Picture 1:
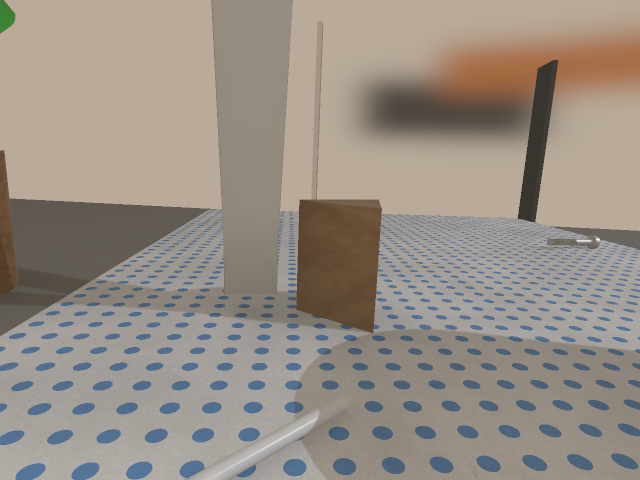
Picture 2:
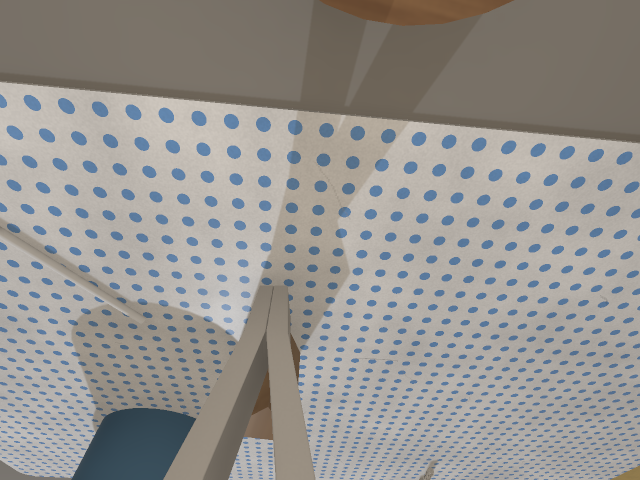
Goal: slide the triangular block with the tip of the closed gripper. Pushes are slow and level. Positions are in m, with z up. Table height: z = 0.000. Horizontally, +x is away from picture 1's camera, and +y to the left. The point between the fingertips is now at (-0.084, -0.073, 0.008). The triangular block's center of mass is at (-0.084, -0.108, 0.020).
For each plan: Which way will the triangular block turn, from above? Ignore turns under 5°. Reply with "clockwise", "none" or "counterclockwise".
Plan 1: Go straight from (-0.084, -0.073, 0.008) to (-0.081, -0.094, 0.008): clockwise
